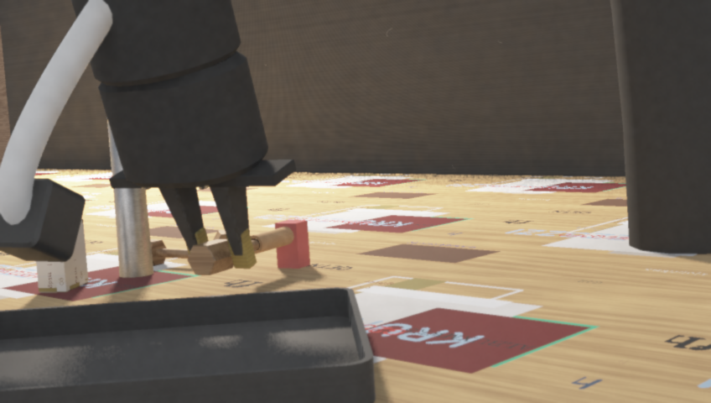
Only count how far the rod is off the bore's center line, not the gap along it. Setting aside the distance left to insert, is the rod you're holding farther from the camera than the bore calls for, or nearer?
Nearer
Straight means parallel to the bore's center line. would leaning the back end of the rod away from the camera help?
yes
